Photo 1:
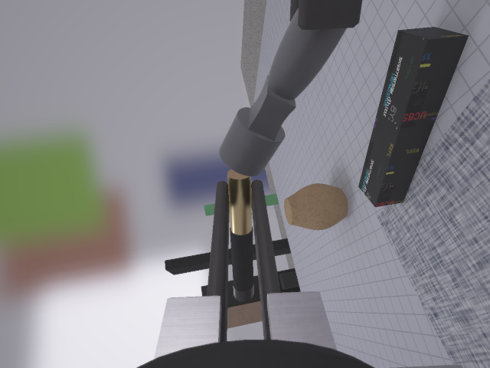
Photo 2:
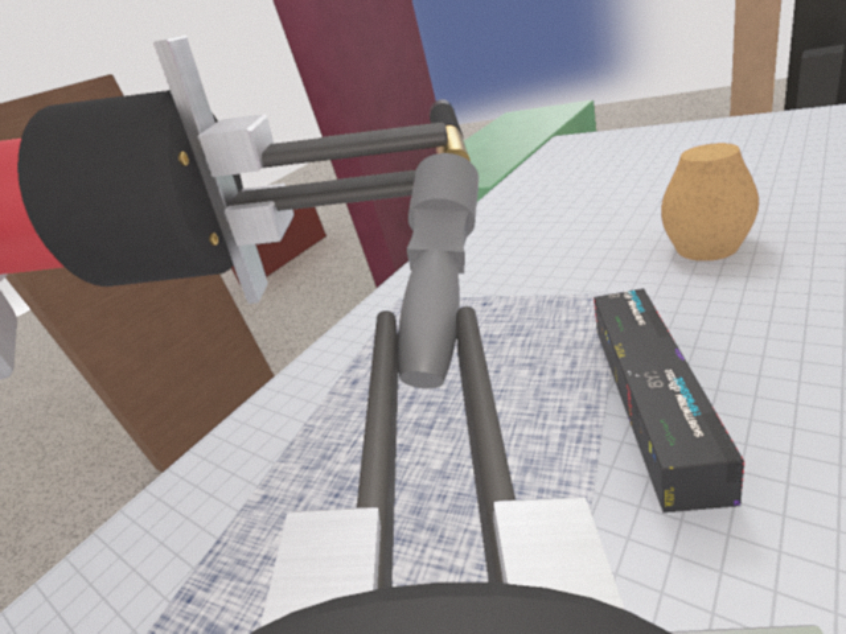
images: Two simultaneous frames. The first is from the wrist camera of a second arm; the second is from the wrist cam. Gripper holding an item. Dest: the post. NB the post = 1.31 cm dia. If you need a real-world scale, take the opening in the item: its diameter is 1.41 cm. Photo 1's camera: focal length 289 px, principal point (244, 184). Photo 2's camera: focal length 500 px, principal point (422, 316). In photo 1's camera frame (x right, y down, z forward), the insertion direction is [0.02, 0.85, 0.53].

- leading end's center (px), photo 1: (241, 158)
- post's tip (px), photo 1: (239, 173)
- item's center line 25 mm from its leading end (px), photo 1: (264, 119)
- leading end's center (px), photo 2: (447, 177)
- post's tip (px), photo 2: (454, 164)
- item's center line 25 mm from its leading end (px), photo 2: (440, 227)
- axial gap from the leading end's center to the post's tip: 10.7 mm
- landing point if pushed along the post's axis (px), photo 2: (445, 169)
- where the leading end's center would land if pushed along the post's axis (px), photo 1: (242, 176)

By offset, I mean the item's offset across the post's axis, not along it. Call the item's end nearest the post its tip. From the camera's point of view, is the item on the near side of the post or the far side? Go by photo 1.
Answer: The near side.

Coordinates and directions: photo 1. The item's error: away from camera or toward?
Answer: Toward the camera.

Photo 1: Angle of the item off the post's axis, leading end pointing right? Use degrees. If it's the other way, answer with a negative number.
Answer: -25.8

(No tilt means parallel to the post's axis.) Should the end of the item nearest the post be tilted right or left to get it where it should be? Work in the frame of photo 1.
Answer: right

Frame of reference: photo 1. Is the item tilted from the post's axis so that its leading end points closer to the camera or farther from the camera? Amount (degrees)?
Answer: 11.8 deg farther

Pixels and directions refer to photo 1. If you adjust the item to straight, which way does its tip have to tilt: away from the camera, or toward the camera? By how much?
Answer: Toward the camera, 11.8 degrees
